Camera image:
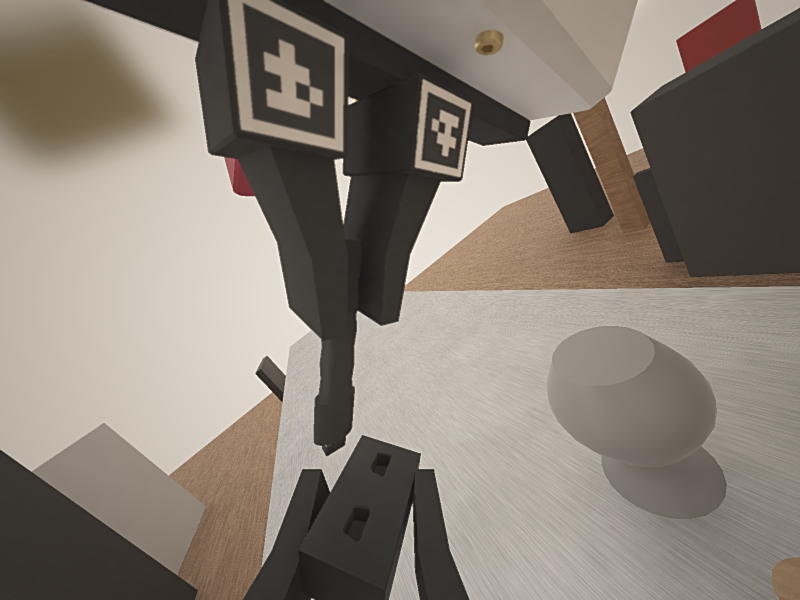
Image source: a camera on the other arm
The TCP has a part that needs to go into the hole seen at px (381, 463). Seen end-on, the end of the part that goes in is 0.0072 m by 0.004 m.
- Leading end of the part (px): (332, 447)
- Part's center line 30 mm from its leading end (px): (337, 361)
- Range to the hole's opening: 9.8 cm
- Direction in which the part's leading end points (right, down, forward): [-0.11, 0.96, 0.25]
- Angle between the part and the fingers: 5°
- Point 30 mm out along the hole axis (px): (388, 383)
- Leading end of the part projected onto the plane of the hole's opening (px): (332, 455)
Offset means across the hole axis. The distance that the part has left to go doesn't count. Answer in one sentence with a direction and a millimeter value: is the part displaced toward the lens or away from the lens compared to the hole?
It is displaced 3.3 mm away from the lens.
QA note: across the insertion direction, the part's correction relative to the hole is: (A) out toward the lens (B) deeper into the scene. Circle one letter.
A
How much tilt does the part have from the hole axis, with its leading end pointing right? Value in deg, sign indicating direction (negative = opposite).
-2
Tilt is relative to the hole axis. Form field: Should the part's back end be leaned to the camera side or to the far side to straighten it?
The back end should be leaned 4° to the camera side.
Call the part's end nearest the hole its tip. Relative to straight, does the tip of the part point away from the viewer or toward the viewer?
toward
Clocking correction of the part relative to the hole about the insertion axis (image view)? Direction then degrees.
CCW 27 deg
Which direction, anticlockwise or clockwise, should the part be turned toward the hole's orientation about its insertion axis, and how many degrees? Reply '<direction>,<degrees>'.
anticlockwise,27
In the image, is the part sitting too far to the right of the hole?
No
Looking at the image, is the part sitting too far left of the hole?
Yes
